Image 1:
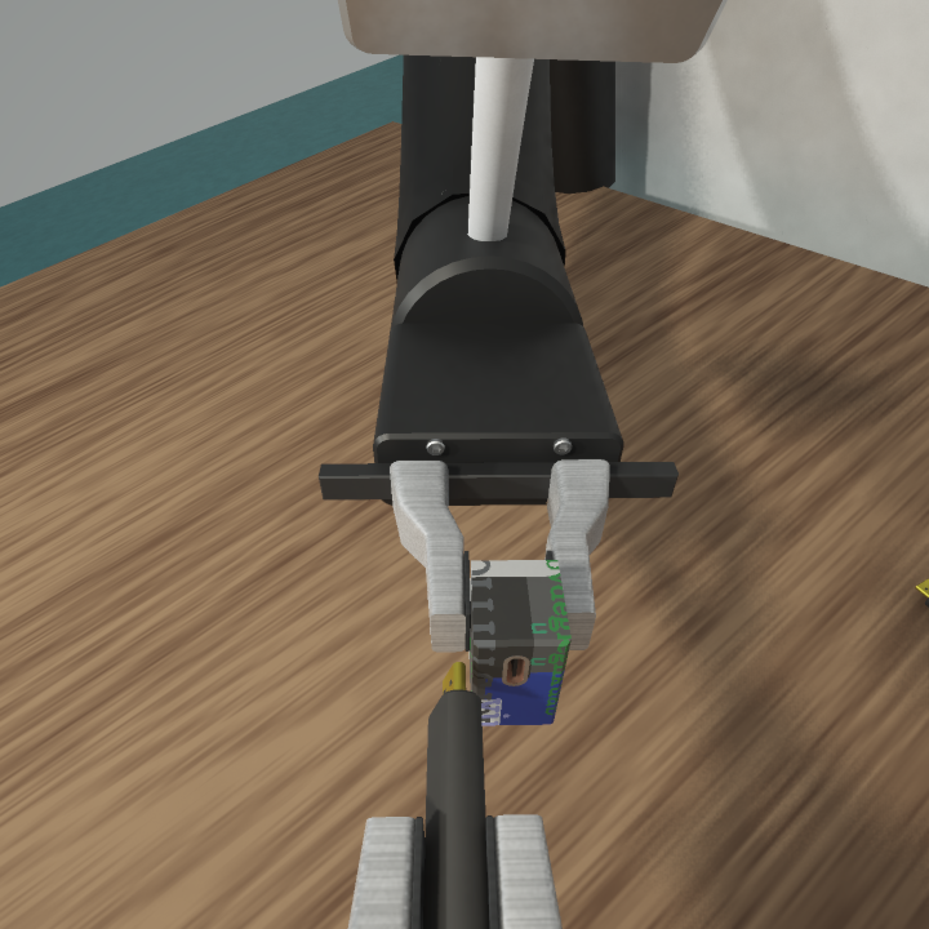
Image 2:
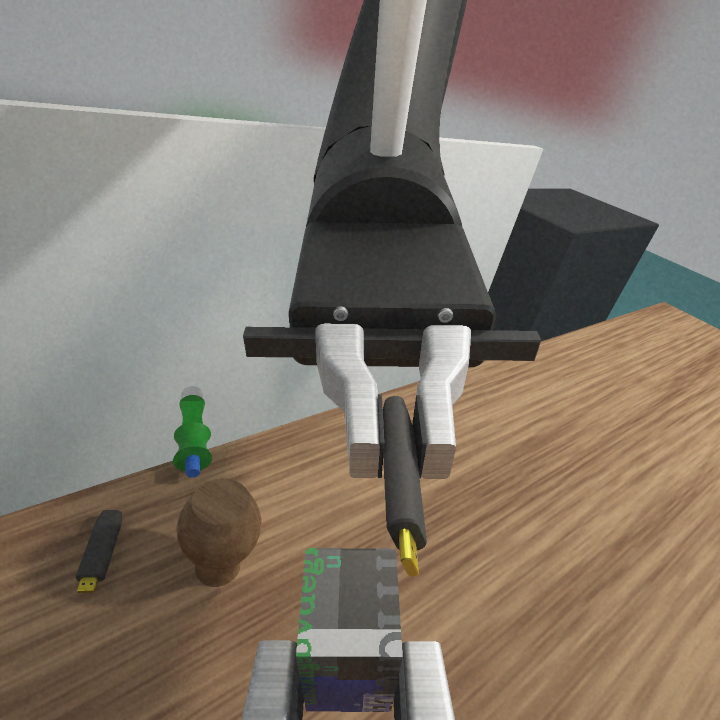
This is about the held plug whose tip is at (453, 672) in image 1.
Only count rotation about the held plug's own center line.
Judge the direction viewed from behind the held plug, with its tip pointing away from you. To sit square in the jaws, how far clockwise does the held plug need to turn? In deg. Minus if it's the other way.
-19
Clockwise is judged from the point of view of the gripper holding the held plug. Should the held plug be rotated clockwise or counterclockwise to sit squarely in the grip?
counterclockwise
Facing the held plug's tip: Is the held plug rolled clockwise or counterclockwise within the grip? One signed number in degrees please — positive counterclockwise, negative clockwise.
19
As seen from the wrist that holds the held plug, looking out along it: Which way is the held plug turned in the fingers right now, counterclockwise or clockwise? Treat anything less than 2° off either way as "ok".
clockwise
